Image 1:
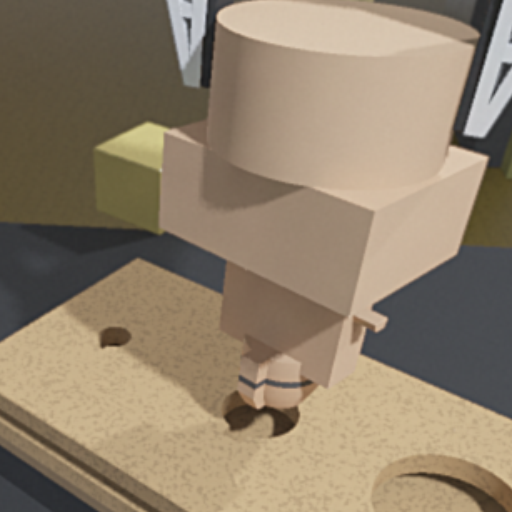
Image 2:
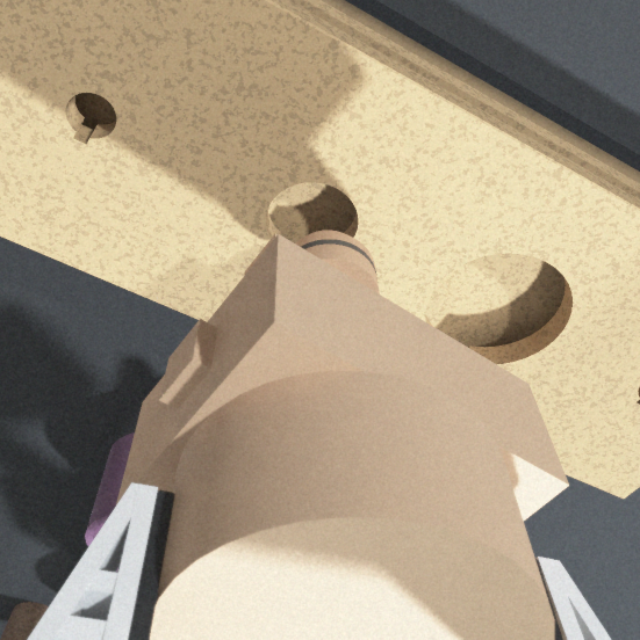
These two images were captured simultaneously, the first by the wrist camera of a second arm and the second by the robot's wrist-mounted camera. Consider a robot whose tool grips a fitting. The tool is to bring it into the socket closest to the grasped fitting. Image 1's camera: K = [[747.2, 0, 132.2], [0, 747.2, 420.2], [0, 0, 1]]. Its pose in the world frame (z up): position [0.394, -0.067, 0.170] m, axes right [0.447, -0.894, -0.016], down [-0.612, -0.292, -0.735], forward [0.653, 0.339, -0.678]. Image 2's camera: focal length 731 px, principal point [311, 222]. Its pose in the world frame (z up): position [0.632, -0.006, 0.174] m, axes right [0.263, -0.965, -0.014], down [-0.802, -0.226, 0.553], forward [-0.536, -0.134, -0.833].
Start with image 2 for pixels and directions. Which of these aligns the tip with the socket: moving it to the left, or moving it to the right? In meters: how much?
Left, 0.003 m
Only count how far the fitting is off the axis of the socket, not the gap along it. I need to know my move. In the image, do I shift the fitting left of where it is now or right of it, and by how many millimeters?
Left of it, 3 mm
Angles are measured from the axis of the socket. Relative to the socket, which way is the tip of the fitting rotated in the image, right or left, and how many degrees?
Left, 2 degrees
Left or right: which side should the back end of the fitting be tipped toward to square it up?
Left
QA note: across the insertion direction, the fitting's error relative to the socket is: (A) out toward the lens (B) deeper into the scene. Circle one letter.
B
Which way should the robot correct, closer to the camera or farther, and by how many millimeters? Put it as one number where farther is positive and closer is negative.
-3 mm
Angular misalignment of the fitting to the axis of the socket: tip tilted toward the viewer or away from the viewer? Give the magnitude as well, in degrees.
Away, 4 deg
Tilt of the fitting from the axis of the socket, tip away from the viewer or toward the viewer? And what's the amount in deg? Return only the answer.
Away, 4 deg
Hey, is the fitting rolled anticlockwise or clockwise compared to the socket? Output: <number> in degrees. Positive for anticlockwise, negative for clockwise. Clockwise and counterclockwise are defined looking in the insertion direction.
-6
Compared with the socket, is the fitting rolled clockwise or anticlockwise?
Clockwise
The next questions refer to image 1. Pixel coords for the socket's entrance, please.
[260, 411]
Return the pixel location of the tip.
[276, 389]
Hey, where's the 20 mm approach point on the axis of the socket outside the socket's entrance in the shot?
[268, 352]
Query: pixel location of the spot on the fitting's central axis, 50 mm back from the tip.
[311, 203]
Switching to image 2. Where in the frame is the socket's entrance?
[311, 222]
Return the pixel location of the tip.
[326, 260]
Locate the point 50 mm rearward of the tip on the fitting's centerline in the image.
[337, 430]
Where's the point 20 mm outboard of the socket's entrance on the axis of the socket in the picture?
[310, 275]
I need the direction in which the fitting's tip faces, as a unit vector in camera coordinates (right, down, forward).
[-0.02, -0.50, 0.87]
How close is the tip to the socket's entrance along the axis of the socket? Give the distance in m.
0.011 m
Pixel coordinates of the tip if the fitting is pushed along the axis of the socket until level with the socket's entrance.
[326, 232]
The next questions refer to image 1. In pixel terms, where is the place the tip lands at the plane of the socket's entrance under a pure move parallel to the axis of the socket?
[272, 419]
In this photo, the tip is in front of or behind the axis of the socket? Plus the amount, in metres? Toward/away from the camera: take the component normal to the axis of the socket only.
In front, 0.003 m
